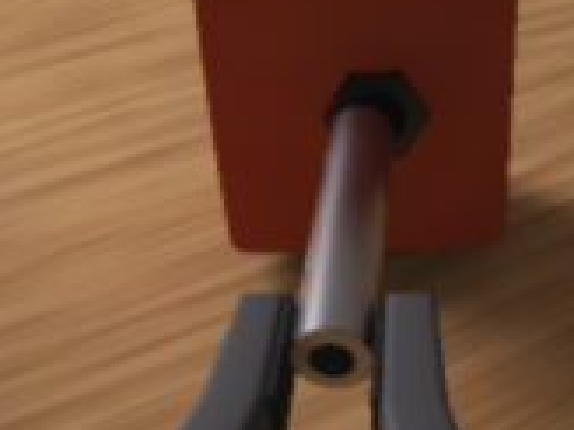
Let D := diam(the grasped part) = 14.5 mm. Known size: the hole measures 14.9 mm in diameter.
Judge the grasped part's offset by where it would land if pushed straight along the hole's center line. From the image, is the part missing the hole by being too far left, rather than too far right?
Yes

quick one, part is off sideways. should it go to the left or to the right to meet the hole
to the right

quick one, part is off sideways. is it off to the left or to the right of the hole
to the left

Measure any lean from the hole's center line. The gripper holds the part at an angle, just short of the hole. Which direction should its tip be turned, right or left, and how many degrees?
Left, 2.8 degrees

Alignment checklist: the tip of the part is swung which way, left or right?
right
